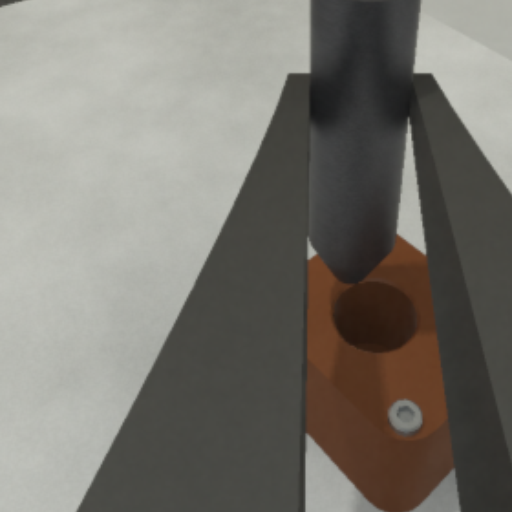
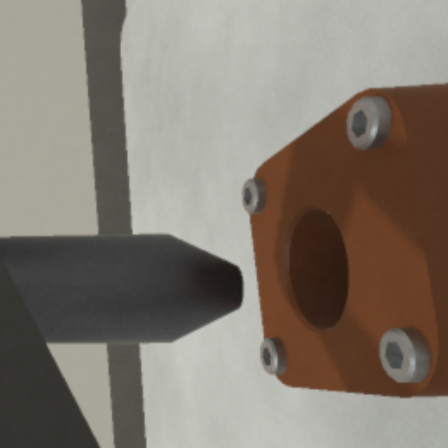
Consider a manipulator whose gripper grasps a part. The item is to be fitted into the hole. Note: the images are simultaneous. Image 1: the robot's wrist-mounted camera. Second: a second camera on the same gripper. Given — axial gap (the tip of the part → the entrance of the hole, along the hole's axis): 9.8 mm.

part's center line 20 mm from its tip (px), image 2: [118, 288]
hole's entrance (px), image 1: [375, 313]
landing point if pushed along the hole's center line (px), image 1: [348, 298]
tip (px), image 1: [349, 270]
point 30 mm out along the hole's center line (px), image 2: [125, 278]
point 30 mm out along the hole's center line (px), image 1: [383, 222]
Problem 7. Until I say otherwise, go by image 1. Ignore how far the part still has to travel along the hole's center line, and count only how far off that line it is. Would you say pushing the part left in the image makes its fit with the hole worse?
Yes
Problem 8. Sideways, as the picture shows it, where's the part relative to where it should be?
Too far left
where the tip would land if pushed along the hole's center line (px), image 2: [294, 284]
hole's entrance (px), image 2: [313, 269]
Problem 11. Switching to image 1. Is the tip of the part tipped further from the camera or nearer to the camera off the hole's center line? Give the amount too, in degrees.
3° nearer
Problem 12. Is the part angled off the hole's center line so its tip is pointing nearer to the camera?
yes
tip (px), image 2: [235, 287]
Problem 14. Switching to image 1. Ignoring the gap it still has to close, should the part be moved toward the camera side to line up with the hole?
Yes
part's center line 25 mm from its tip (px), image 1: [354, 186]
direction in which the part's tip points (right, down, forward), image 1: [-0.01, 0.84, 0.54]
